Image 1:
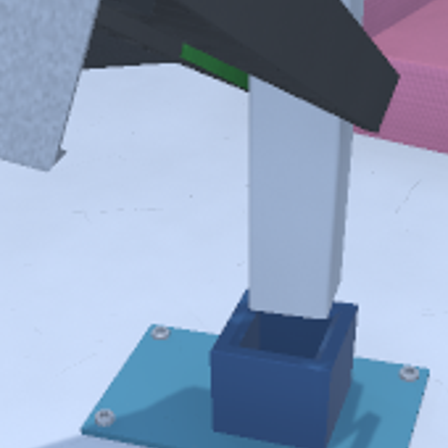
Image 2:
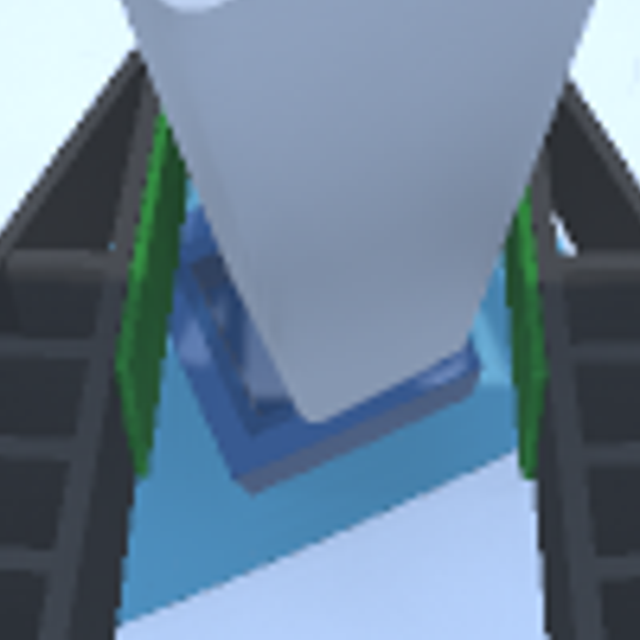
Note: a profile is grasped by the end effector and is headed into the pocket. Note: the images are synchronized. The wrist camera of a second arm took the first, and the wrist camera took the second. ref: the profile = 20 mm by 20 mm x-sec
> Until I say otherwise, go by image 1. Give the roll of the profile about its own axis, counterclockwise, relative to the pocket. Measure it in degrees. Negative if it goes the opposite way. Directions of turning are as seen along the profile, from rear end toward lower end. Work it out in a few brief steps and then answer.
Across its lower end, its midline runs from (257, 288) to (334, 298)
Matched to the pocket, that would run from (258, 287) to (334, 299)
So it's rolled about 2° counterclockwise
Final answer: 2
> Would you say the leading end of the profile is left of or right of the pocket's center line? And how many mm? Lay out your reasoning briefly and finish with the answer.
Lower end at (295, 293), pocket at (285, 326)
Gap along the axis ≈ 14.4 mm
Pushed straight in, it lands at (293, 340)
Its miss has a component of 8.5 px right
Scale that way ≈ 3.72 px/mm
Offset = 8.5 / 3.72 = 2.3 mm
Final answer: right, 2.3 mm
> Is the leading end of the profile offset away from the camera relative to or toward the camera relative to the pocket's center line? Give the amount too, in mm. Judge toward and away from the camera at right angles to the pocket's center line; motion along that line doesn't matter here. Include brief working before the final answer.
Lower end at (295, 293), pocket at (285, 326)
Gap along the axis ≈ 14.4 mm
Pushed straight in, it lands at (293, 340)
Its miss has a component of 13.6 px toward the camera
Scale that way ≈ 2.09 px/mm
Offset = 13.6 / 2.09 = 6.5 mm
Final answer: toward, 6.5 mm
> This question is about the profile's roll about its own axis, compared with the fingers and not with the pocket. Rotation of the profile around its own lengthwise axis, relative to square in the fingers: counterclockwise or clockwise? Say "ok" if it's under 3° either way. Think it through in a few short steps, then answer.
Across its lower end, its midline runs from (257, 288) to (334, 298)
Square in the fingers, that would run from (266, 279) to (326, 307)
So it's rolled about 27° counterclockwise
Final answer: counterclockwise
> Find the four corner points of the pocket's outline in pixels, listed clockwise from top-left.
(259, 300), (333, 311), (314, 354), (237, 342)
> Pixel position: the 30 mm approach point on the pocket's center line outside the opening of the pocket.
(288, 224)
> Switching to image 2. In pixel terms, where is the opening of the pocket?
(301, 301)
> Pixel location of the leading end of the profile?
(347, 308)
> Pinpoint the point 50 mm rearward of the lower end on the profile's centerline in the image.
(340, 193)
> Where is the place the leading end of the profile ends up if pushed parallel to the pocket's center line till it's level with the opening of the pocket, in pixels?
(350, 331)
